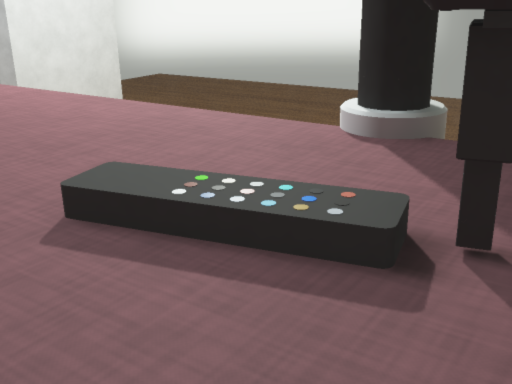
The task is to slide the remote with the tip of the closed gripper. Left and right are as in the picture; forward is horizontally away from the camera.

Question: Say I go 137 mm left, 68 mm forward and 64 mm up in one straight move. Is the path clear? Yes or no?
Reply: No
